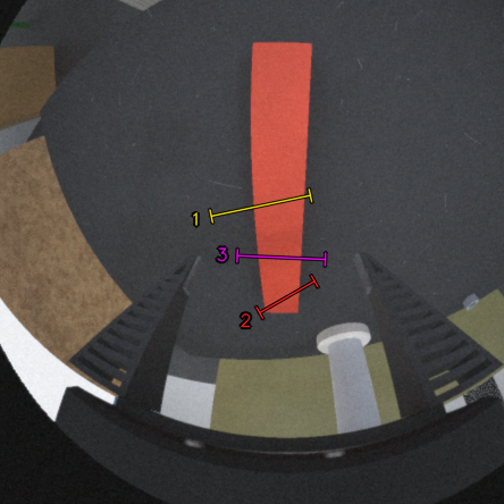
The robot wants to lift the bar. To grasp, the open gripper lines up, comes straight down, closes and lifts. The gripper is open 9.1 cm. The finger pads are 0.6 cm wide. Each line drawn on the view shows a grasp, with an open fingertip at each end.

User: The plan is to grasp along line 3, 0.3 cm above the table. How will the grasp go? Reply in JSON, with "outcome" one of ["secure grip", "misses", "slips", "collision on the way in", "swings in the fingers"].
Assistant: {"outcome": "secure grip"}
